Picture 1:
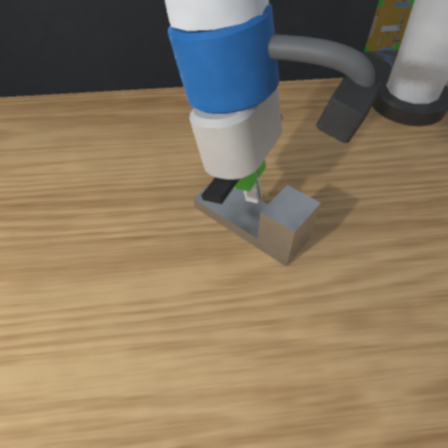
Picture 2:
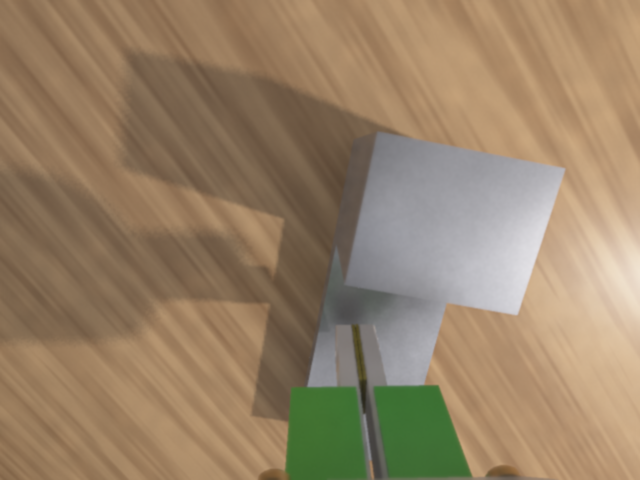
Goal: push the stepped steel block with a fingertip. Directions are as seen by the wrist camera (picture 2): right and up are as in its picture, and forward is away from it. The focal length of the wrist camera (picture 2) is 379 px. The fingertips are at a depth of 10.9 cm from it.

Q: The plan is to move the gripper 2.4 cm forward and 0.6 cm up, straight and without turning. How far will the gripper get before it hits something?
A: About 1.0 cm

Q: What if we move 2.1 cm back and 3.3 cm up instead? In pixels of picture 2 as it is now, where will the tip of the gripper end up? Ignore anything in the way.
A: (362, 222)

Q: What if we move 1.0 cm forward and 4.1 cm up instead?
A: (351, 201)

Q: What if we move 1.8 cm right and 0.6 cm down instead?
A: (418, 361)

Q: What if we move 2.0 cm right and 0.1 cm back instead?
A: (426, 341)

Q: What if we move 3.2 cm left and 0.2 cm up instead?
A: (243, 334)
